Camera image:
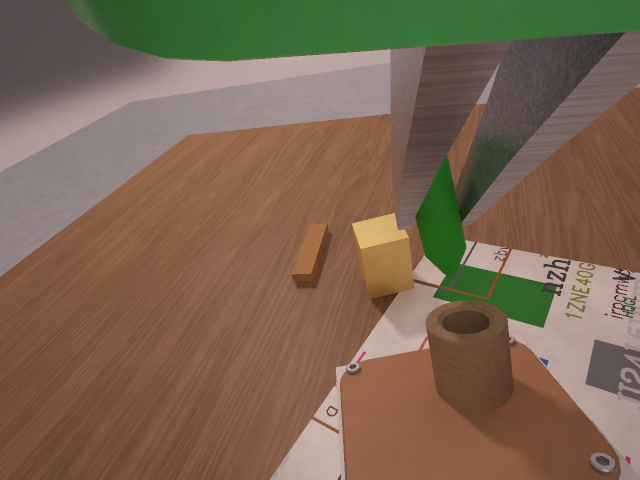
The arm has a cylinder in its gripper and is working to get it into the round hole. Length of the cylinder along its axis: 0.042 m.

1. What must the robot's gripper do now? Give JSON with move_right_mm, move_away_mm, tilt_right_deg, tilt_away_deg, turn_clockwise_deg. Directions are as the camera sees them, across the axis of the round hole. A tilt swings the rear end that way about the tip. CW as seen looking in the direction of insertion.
{"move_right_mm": 2.6, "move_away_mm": -13.8, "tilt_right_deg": 5, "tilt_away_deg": 3, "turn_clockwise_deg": 0}

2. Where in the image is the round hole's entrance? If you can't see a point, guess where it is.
x=465, y=318

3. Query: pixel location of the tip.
x=449, y=271

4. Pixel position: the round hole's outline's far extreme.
x=463, y=307

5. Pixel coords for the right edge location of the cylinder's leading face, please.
x=456, y=270

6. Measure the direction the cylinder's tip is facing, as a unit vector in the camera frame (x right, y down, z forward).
[0.30, 0.89, 0.33]

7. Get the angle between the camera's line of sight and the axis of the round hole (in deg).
58 deg

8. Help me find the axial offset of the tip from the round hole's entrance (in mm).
9.2 mm

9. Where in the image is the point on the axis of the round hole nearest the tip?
x=461, y=291

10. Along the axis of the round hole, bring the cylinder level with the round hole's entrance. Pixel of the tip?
x=453, y=296
